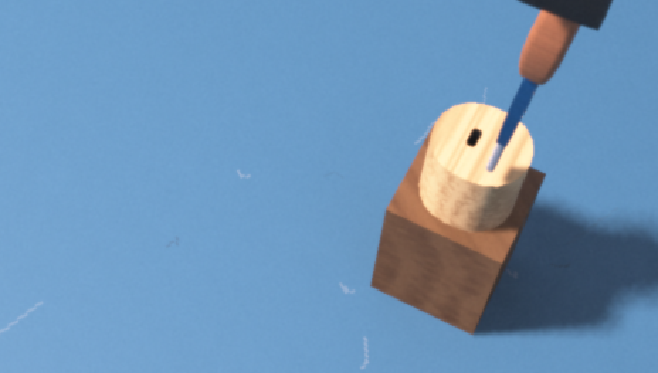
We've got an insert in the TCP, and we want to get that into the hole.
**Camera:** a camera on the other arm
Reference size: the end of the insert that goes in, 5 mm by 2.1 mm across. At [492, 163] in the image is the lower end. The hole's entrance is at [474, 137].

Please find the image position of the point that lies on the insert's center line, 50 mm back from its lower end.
[546, 49]

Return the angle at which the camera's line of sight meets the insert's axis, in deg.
29.3 degrees

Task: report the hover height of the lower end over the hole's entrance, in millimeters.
5.5 mm

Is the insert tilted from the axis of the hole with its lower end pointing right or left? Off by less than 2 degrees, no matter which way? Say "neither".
Left

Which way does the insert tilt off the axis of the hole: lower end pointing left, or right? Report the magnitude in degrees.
Left, 2.9 degrees

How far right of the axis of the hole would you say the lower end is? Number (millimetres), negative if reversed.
6.1

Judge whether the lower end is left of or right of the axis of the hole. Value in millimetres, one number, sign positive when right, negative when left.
6.1

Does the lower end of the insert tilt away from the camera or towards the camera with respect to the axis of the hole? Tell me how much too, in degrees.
Away, 4.5 degrees

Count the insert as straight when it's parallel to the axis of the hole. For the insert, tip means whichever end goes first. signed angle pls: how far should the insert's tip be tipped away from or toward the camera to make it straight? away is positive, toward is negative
-4.5°

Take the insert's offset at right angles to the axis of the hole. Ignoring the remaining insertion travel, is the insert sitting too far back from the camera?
No.

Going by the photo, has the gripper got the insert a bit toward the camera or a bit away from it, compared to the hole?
A bit toward the camera, 9.3 mm.
